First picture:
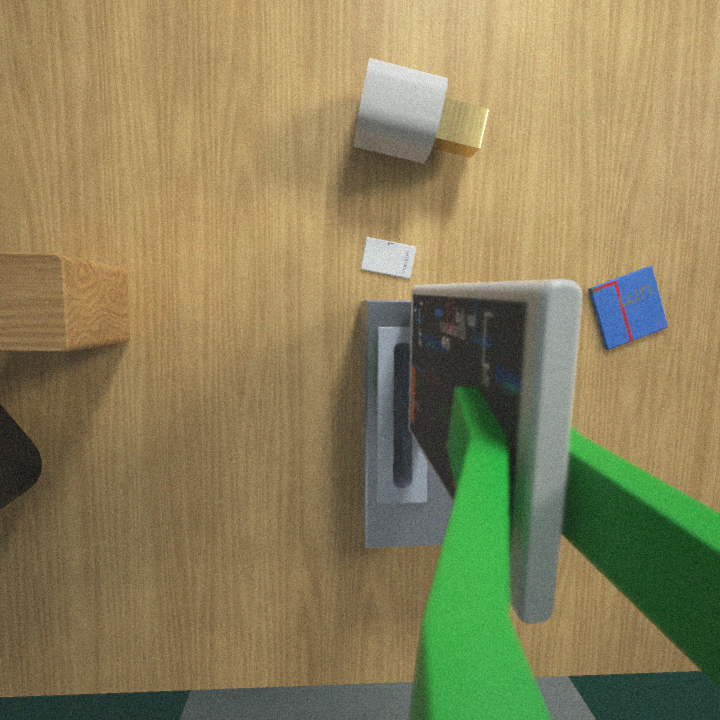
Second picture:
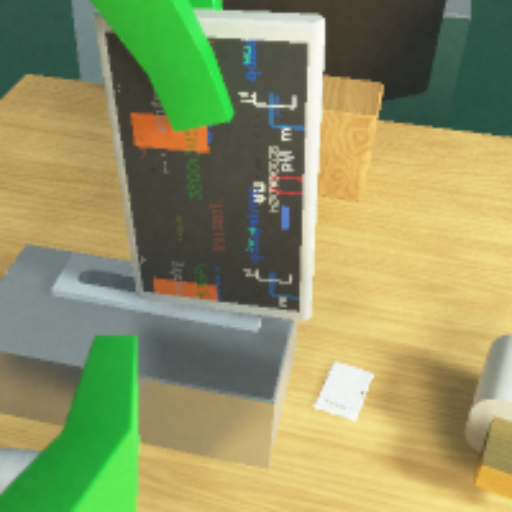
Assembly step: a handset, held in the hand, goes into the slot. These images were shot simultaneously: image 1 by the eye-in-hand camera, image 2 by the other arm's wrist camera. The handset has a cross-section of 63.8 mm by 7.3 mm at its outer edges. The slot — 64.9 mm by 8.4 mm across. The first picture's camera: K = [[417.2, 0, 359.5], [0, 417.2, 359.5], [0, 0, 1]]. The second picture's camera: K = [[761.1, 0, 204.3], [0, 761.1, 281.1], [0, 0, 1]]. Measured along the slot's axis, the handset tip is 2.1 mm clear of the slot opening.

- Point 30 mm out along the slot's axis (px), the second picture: (157, 223)
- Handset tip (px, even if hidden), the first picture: (417, 361)
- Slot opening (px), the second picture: (160, 287)
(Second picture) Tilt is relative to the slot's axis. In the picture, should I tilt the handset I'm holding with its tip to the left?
Yes
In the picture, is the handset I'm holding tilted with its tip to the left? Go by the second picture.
No
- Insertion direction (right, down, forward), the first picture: [-0.06, -0.12, 0.99]
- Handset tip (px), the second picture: (222, 304)
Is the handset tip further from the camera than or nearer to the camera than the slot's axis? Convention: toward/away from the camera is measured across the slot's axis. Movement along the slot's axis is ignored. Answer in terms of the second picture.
Nearer
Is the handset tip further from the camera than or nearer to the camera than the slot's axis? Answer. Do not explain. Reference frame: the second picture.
Nearer
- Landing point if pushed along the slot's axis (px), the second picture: (222, 309)
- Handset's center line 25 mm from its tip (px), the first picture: (432, 372)
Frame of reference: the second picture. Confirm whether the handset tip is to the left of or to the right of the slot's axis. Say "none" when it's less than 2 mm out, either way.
Right
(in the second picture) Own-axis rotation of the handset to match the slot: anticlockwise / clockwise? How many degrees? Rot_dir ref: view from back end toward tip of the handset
0 degrees
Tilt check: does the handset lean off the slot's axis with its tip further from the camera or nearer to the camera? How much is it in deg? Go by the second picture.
0 degrees
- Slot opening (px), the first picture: (403, 417)
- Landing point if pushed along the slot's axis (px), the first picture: (416, 360)
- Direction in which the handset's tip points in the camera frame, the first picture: [-0.08, -0.17, 0.98]
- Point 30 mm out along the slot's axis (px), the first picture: (416, 437)
